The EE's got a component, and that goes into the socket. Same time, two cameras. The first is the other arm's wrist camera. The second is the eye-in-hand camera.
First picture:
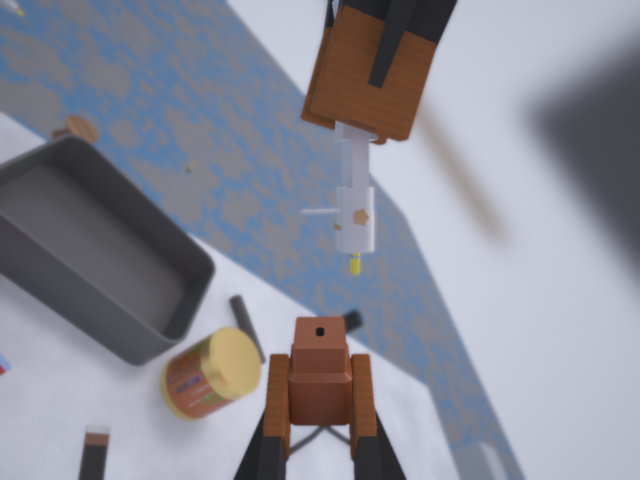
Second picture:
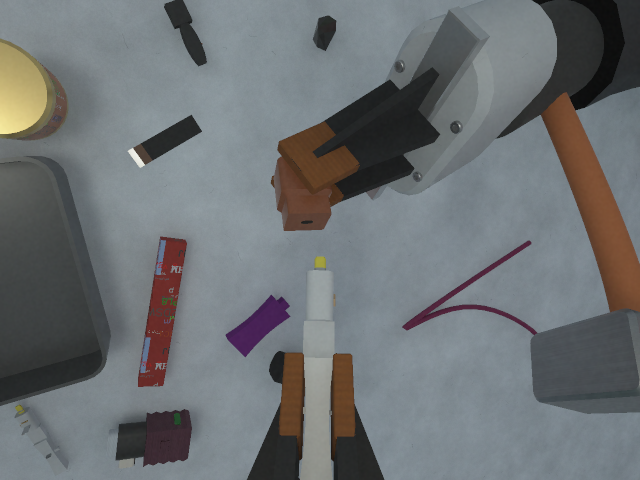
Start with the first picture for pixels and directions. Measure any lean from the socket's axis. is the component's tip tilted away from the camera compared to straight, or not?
no
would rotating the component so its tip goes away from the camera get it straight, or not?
yes
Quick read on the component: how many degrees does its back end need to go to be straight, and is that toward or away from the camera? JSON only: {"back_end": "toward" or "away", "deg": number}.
{"back_end": "toward", "deg": 9}
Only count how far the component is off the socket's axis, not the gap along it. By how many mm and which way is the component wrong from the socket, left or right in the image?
8.6 mm right
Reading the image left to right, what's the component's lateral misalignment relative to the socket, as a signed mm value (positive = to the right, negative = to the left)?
+8.6 mm
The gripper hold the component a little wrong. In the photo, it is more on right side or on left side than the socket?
Right side
